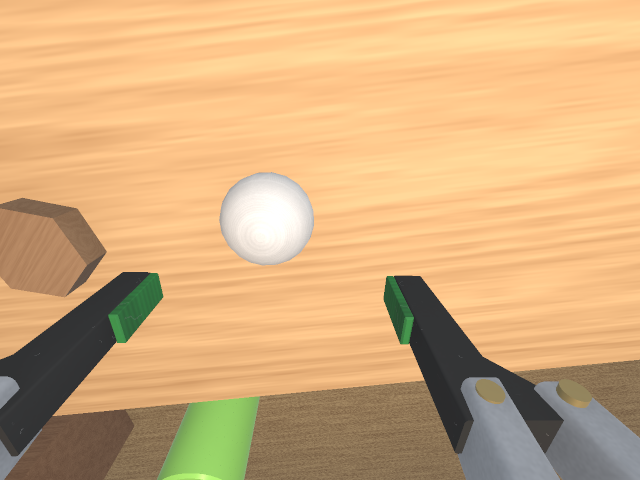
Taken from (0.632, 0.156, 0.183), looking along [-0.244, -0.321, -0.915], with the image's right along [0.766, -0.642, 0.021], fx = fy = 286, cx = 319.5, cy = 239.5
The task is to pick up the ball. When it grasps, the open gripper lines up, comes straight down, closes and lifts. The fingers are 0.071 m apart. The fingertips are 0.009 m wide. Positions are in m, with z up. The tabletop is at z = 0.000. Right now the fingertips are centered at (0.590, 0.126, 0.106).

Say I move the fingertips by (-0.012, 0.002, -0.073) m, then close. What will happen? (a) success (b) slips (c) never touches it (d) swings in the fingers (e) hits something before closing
a

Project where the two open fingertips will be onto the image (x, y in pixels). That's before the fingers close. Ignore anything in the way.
(209, 223) and (336, 225)

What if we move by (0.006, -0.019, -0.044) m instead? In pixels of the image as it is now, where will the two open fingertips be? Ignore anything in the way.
(247, 252) and (395, 254)

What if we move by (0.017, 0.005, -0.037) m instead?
(221, 206) and (391, 209)

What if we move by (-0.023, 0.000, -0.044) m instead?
(176, 260) and (325, 263)

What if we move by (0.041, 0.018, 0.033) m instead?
(129, 180) and (576, 190)

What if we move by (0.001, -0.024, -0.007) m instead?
(227, 316) and (418, 317)

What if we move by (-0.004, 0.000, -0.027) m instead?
(187, 254) and (360, 257)

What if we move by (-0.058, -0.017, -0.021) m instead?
(133, 353) and (290, 354)
